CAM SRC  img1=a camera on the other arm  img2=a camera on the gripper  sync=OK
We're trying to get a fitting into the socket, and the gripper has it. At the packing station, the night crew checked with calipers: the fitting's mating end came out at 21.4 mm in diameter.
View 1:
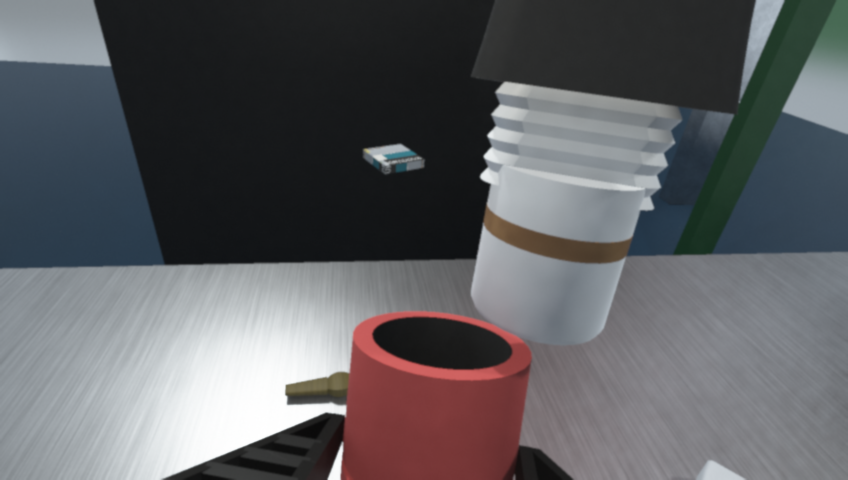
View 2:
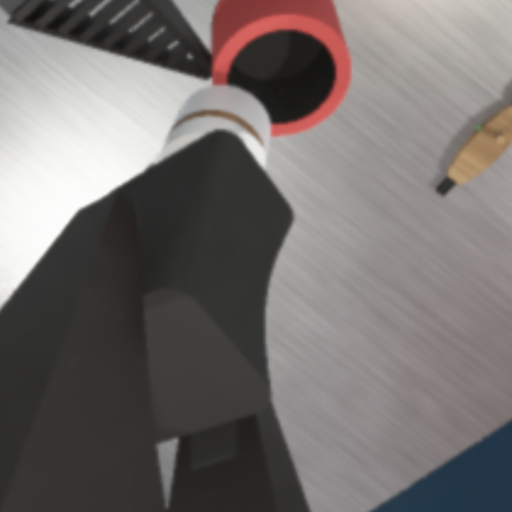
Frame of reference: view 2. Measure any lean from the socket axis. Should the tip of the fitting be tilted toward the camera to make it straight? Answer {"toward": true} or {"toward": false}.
{"toward": true}

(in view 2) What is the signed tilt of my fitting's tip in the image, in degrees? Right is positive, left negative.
9°

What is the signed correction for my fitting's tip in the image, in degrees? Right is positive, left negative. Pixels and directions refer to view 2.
-9°

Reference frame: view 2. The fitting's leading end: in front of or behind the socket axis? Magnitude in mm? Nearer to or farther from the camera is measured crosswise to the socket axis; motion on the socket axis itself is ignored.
5 mm behind

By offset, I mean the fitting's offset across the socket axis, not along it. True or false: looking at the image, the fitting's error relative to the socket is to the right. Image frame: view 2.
False

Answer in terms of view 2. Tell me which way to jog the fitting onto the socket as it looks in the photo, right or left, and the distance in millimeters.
Right, 14 millimeters
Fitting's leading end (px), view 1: x=534, y=309
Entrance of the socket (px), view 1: x=442, y=339
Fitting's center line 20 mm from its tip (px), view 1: x=563, y=190
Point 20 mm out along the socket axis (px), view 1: x=455, y=225
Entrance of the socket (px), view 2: x=281, y=79
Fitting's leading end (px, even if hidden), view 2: x=223, y=128
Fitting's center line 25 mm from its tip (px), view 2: x=204, y=186
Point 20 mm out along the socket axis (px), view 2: x=288, y=131
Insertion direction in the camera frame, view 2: [0.05, -0.70, 0.72]
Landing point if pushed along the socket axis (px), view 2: x=222, y=107
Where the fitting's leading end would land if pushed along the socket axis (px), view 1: x=527, y=357
